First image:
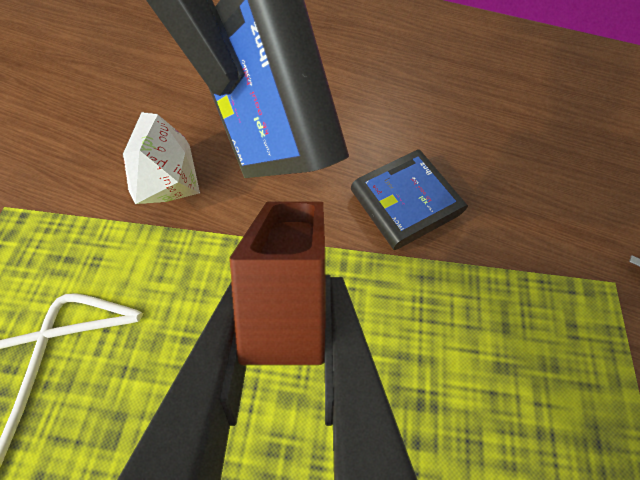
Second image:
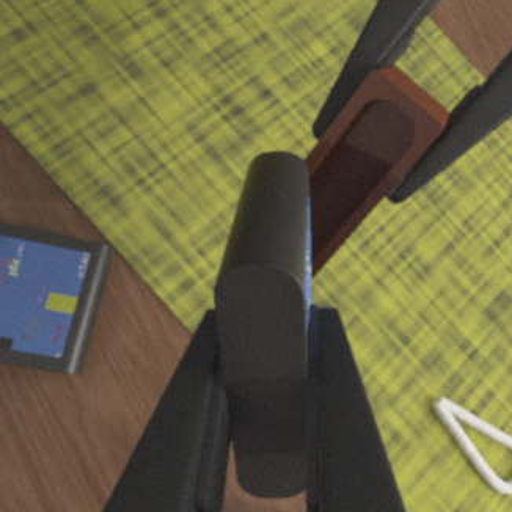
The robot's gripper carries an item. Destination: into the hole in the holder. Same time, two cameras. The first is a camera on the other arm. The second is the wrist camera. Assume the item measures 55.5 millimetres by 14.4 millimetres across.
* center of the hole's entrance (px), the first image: x=288, y=222
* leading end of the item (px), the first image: x=289, y=168
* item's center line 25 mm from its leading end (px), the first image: x=263, y=93
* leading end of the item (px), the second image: x=282, y=254
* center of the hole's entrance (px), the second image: x=332, y=192
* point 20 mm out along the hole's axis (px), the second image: x=311, y=214
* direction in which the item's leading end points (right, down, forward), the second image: [-0.01, -0.50, 0.87]
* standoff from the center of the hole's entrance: 15.0 mm
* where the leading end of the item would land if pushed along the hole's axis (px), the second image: x=299, y=235
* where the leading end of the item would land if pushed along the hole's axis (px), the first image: x=290, y=210
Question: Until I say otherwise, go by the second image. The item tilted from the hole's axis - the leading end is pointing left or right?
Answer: left
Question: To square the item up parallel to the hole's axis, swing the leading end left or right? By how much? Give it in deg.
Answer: 15.2 degrees right
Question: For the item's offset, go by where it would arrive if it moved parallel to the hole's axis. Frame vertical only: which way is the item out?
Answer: Toward the bottom
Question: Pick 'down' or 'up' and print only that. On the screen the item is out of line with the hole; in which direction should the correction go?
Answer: up
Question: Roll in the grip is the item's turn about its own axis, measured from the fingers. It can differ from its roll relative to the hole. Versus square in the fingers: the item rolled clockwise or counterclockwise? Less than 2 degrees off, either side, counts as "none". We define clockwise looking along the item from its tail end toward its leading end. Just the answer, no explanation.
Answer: none
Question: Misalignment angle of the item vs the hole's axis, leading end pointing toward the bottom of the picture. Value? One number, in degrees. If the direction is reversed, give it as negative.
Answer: -9.4
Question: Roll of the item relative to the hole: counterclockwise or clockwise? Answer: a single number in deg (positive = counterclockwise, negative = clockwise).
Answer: 36.8
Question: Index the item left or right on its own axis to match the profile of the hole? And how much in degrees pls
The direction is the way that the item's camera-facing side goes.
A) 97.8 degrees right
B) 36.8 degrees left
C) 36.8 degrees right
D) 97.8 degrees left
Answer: C
